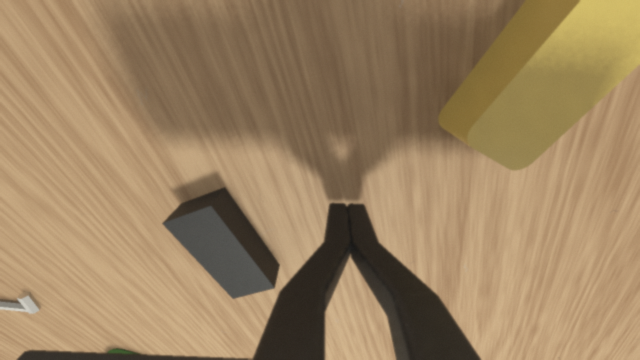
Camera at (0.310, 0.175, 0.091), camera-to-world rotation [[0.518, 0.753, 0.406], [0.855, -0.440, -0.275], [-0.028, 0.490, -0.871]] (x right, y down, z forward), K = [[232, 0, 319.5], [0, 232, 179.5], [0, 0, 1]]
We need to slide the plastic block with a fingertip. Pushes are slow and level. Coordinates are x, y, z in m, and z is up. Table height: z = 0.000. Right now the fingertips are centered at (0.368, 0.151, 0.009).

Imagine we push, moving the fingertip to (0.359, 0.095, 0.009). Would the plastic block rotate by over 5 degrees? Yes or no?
No
